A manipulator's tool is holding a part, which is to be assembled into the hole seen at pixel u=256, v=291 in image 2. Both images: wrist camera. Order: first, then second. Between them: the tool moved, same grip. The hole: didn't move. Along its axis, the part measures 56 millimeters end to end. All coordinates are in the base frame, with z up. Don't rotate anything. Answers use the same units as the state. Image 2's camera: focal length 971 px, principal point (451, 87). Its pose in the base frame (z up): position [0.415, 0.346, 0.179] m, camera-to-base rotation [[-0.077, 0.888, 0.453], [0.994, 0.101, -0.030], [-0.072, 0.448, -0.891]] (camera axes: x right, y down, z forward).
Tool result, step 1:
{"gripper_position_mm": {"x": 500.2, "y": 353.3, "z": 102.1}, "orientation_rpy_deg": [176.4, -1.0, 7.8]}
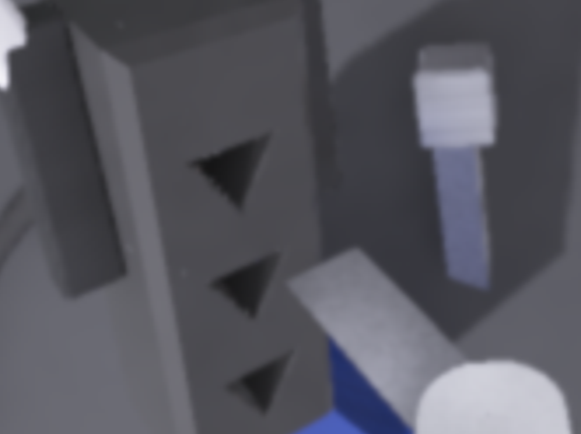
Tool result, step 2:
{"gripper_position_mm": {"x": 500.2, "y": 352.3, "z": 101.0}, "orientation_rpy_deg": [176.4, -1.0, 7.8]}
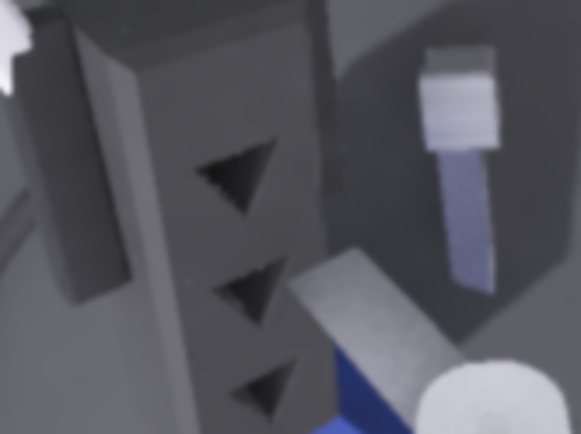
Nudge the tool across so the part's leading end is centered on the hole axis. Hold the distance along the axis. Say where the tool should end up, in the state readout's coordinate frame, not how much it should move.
{"x": 503.7, "y": 347.9, "z": 105.1}
